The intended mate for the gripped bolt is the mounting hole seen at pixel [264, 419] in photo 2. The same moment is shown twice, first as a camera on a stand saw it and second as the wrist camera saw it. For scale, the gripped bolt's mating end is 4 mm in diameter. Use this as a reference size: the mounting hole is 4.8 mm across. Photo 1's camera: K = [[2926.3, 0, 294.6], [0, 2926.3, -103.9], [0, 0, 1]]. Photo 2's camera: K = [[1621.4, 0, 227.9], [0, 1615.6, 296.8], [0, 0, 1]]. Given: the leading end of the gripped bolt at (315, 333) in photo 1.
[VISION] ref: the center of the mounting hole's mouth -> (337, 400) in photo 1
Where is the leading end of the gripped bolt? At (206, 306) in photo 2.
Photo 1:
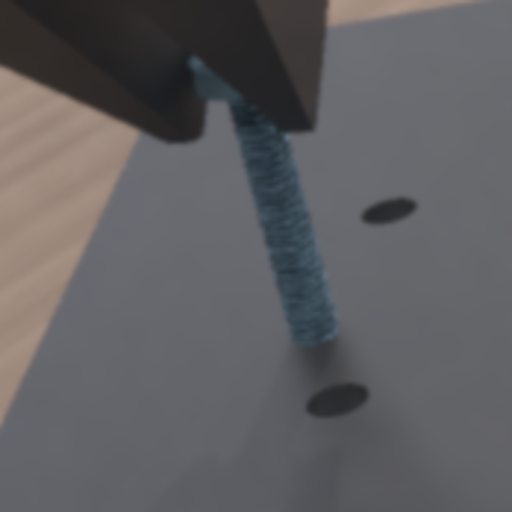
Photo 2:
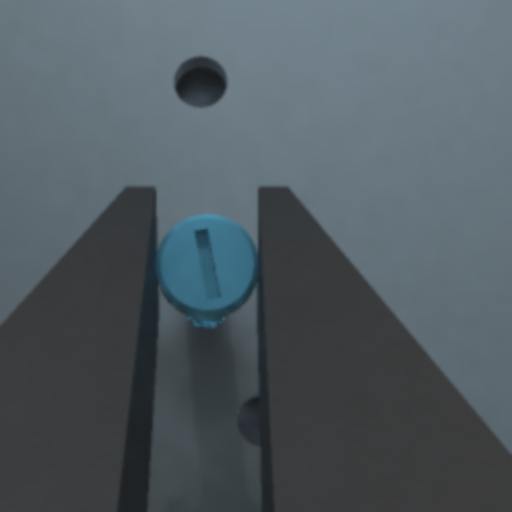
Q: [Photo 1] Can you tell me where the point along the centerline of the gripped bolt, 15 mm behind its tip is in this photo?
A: (269, 160)
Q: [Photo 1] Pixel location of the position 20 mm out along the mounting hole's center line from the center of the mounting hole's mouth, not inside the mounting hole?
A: (270, 154)
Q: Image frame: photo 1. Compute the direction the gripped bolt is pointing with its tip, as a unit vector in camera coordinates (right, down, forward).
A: [0.23, 0.91, 0.33]
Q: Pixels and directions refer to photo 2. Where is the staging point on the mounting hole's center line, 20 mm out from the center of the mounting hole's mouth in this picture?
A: (270, 396)
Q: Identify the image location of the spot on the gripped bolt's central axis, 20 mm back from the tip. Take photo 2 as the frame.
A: (207, 273)
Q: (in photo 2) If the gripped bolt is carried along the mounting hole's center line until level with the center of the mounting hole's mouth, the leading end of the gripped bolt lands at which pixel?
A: (206, 307)
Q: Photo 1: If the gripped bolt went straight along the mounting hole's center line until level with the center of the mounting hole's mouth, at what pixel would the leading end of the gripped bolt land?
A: (316, 335)
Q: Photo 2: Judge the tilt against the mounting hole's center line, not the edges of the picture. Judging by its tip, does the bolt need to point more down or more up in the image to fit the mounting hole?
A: down
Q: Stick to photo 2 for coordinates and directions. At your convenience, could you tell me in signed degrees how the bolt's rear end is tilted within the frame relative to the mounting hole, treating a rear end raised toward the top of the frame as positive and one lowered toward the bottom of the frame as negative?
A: -1.7°
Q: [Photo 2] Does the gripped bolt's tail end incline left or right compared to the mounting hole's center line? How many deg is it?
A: Right, 1.0°
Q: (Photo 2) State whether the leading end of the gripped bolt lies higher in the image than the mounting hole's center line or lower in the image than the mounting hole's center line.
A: Higher
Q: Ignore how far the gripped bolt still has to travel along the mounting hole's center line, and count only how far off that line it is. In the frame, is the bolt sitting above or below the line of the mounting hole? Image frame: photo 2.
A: Above
